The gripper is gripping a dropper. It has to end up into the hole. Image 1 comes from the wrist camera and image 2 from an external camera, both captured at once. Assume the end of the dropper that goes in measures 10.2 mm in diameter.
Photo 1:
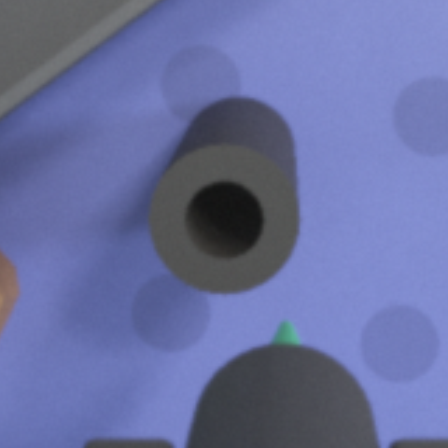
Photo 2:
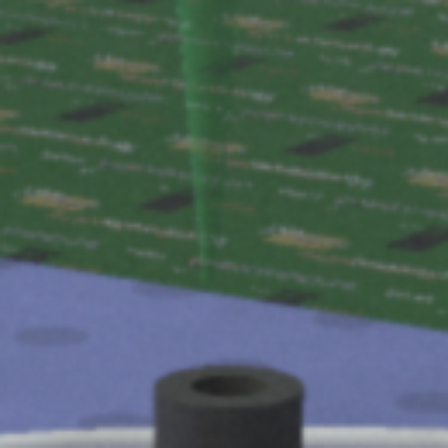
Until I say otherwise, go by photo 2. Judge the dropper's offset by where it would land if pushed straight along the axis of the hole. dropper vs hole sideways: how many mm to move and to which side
3.0 mm, right
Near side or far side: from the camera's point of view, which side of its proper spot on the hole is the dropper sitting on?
Far side
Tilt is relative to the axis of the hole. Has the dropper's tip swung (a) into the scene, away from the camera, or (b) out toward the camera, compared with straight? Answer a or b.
a
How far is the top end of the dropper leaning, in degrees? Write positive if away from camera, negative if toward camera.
-3°
